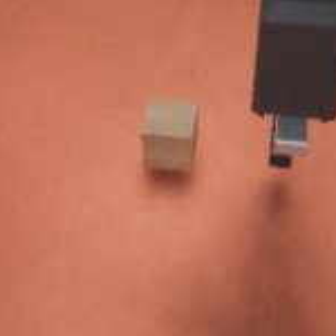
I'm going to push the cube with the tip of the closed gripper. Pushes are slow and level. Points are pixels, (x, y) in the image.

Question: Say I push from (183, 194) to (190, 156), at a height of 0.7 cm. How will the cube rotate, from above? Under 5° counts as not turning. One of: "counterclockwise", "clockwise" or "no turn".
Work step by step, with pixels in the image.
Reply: In the image, it goes mostly up.
The center of mass is at (170, 135). Projected to the push's height, it's at (170, 141).
The push's line passes right of the center of mass.
Pushing up, right of the center of mass, turns it counterclockwise.
Answer: counterclockwise
